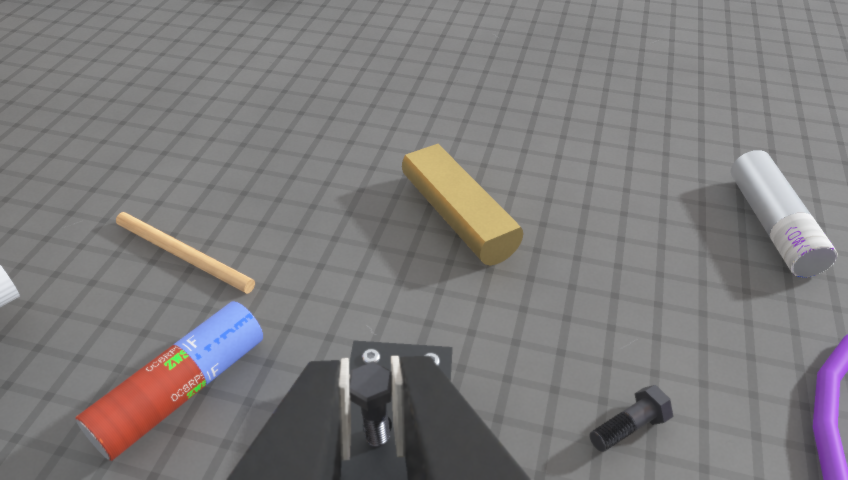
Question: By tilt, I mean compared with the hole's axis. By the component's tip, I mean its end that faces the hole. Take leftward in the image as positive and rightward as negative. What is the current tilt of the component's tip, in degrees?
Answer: -2°
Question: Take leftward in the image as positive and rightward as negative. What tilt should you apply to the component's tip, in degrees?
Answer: 2°
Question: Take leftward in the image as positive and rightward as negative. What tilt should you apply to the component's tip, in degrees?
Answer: 2°
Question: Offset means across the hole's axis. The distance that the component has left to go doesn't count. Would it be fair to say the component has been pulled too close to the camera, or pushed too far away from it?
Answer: pulled
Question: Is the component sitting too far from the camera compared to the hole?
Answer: No
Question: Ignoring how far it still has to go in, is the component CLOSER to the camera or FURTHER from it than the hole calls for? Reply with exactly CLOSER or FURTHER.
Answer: CLOSER
